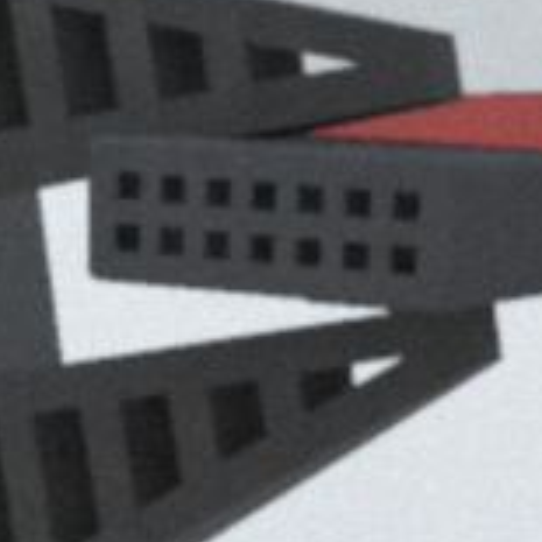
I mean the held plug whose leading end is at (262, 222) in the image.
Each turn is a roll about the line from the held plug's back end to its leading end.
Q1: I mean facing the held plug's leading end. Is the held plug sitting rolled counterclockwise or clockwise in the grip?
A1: Clockwise

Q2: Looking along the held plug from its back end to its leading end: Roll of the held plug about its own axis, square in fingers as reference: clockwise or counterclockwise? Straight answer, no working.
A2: Counterclockwise

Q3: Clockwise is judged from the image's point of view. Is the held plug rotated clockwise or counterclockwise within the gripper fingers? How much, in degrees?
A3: 13° clockwise

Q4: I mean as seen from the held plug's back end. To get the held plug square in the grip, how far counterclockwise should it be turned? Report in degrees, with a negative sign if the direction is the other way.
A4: -13
